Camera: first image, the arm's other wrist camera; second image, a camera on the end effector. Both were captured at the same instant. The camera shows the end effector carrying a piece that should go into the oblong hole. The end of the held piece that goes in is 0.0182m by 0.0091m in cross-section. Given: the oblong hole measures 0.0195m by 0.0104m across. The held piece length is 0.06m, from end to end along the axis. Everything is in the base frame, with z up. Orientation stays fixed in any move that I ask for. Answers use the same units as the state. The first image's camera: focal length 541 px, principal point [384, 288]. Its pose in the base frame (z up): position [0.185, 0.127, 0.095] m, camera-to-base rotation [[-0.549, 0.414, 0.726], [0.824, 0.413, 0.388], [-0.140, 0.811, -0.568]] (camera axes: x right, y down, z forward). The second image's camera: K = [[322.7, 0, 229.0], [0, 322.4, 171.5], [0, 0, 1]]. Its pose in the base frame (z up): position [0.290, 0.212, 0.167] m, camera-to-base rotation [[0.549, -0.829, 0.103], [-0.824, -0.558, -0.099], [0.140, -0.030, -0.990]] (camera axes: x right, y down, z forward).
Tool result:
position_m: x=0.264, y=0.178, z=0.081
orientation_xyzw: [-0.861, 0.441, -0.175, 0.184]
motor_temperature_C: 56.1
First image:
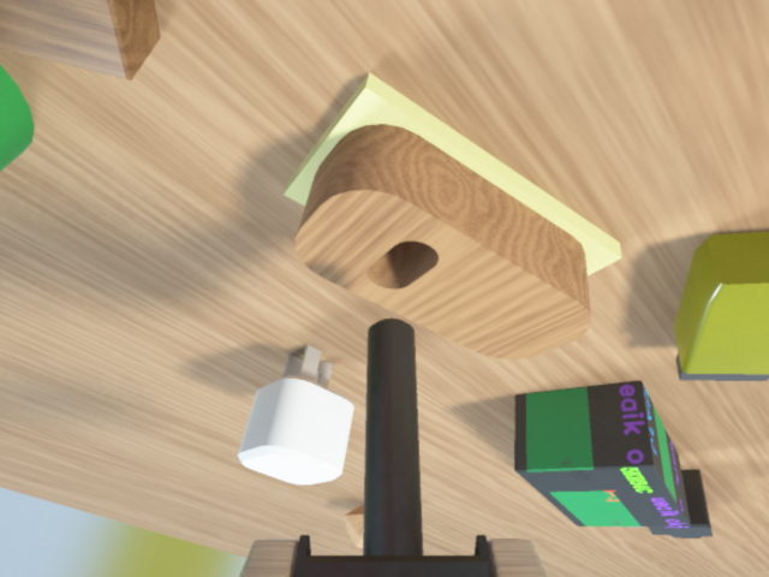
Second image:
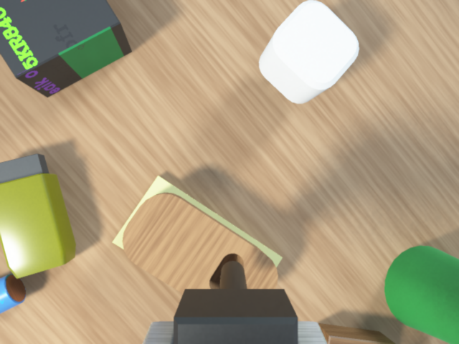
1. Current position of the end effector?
x=0.264, y=0.178, z=0.081
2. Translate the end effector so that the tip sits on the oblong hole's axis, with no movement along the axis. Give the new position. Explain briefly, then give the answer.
Now at x=0.264, y=0.178, z=0.081
Move by x=-0.001, y=-0.001, z=0.000
x: 0.264 - 0.001 = 0.263
y: 0.178 - 0.001 = 0.177
z: 0.081 + 0.000 = 0.081
Answer: x=0.263, y=0.177, z=0.081
